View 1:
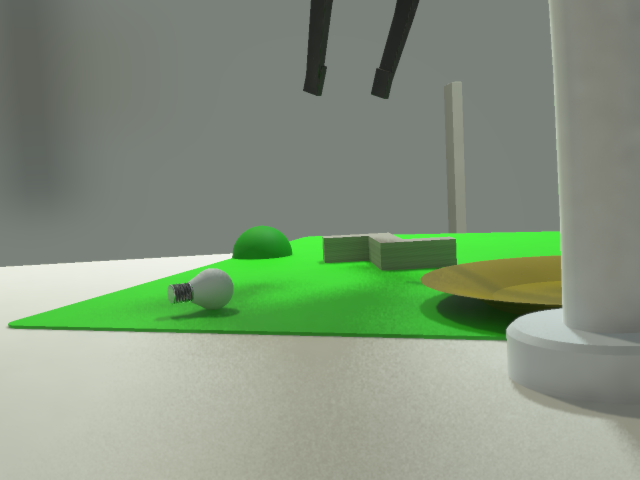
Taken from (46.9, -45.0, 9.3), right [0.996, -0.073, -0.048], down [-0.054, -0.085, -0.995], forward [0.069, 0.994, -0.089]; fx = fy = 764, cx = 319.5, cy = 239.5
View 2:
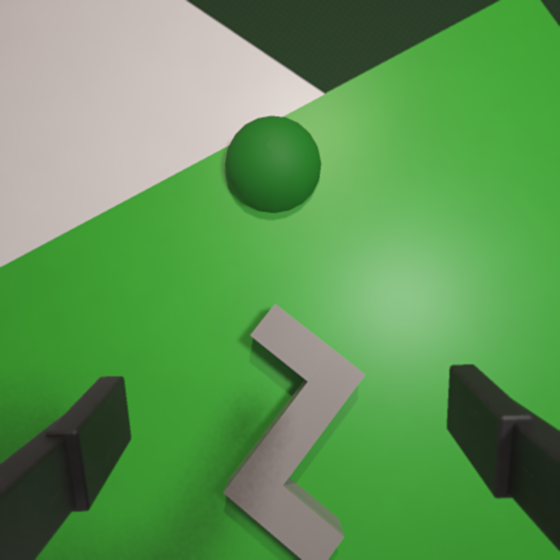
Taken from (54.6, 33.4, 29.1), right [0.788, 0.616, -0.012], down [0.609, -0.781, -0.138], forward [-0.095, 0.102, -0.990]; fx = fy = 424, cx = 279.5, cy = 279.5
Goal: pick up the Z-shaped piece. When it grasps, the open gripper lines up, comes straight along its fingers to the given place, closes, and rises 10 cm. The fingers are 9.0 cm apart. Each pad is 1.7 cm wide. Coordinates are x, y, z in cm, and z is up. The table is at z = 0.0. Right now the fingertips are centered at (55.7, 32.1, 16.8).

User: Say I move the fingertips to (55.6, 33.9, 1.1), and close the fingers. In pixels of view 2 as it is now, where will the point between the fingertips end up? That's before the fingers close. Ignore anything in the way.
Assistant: (302, 344)

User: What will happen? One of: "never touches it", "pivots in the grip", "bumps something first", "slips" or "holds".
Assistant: holds
